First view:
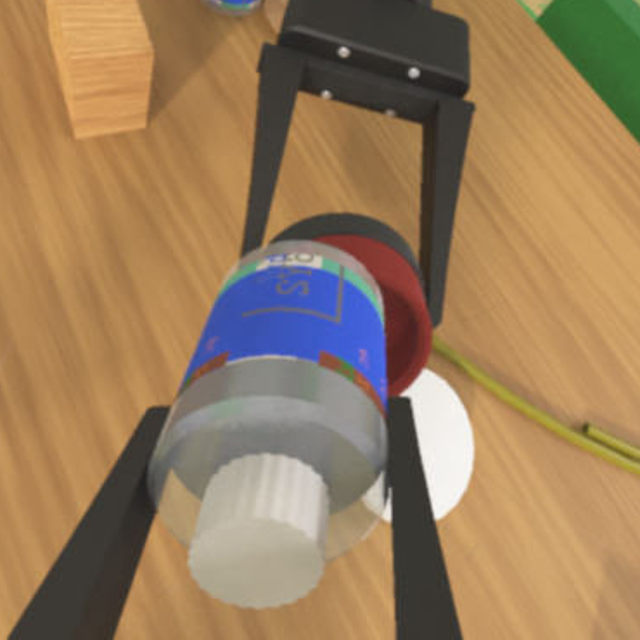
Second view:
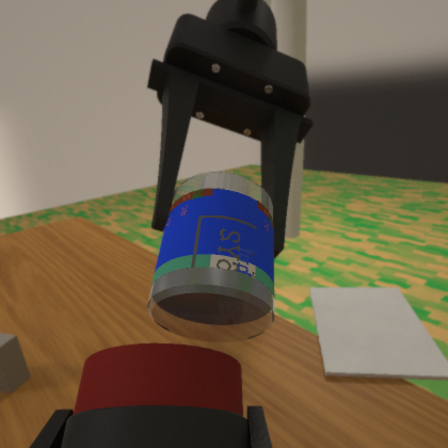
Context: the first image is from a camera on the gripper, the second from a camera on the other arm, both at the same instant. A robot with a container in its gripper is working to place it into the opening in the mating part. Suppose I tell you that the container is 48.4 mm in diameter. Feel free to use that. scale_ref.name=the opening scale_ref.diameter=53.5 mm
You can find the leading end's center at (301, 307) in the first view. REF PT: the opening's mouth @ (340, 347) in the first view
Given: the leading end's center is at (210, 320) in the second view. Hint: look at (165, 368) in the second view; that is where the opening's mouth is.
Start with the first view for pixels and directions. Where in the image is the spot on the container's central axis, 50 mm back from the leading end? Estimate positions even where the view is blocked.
(274, 462)

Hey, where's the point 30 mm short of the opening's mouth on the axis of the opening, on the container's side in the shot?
(345, 423)

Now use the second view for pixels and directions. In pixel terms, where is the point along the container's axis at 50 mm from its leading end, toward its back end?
(220, 220)

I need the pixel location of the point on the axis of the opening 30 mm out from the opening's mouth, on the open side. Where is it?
(170, 301)

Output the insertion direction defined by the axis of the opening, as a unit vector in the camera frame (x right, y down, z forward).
[0.02, 0.82, -0.57]

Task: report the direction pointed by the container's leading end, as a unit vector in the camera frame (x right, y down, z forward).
[-0.07, 0.80, -0.59]

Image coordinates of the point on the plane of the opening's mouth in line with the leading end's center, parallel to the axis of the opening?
(209, 351)

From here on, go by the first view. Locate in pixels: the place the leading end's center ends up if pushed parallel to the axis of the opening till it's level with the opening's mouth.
(302, 283)

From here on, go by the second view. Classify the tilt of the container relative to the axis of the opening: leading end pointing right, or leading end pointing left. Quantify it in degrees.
left, 5°

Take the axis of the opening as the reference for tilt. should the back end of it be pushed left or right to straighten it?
left

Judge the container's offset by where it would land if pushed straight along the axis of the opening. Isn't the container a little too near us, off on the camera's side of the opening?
Yes

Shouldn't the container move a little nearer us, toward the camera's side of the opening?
No
